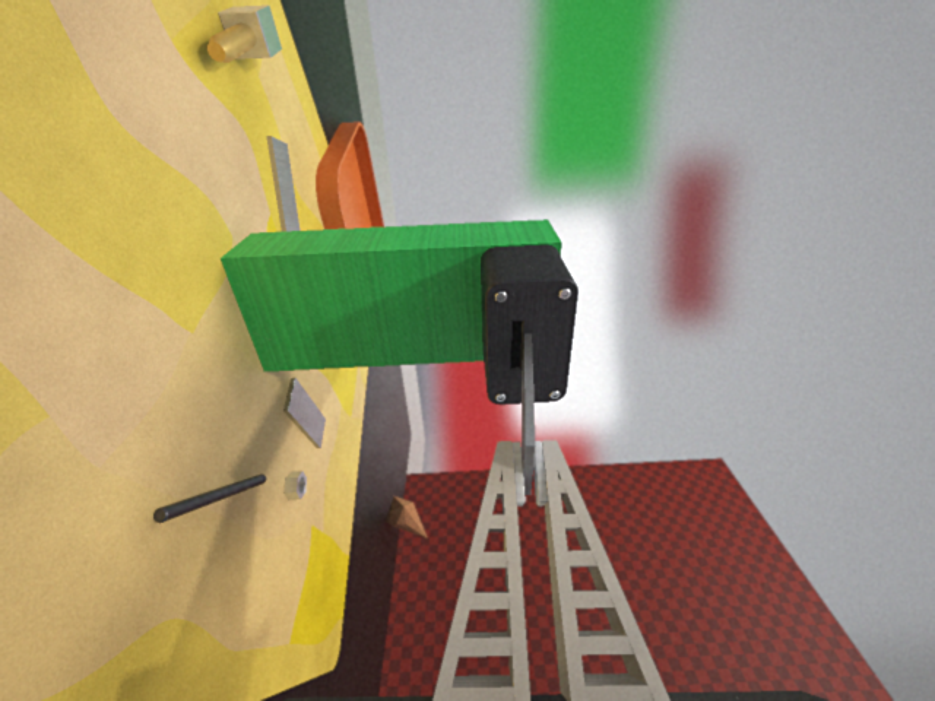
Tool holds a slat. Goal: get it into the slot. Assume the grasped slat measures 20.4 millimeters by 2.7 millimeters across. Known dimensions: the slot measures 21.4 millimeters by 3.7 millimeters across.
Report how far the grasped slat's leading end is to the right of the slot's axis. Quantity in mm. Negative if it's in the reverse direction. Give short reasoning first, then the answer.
Leading end at [526, 356], slot at [516, 346]
Gap along the axis ≈ 1.5 mm
Pushed straight in, it lands at [525, 353]
Its miss has a component of 7.4 px right
Scale that way ≈ 2.61 px/mm
Offset = 7.4 / 2.61 = 2.8 mm
So: +2.8
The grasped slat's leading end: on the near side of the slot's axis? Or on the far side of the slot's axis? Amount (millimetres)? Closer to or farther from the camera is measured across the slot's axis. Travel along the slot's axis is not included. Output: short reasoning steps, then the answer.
Leading end at [526, 356], slot at [516, 346]
Gap along the axis ≈ 1.5 mm
Pushed straight in, it lands at [525, 353]
Its miss has a component of 9.4 px to the far side
Scale that way ≈ 2.12 px/mm
Offset = 9.4 / 2.12 = 4.4 mm
So: 4.4 mm to the far side
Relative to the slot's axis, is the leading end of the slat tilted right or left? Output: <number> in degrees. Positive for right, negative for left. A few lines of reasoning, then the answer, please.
Leading end at [526, 356]
50 mm back along its center line: [527, 457]
If it were straight, that would be at [551, 457]
The difference has a component of 23.1 px left
At about 3.53 px/mm, that's 23.1 / 3.53 = 6.5 mm
Its rear end leans asin(6.5 / 50) = 7° that way, so its leading end points right
So: +7
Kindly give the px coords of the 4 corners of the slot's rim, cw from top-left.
[512, 322], [522, 322], [520, 368], [511, 368]
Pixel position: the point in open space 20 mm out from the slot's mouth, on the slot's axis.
[523, 378]
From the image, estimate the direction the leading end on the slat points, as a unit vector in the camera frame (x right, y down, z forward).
[0.10, -0.55, 0.83]
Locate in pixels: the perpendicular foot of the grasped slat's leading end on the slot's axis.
[517, 348]
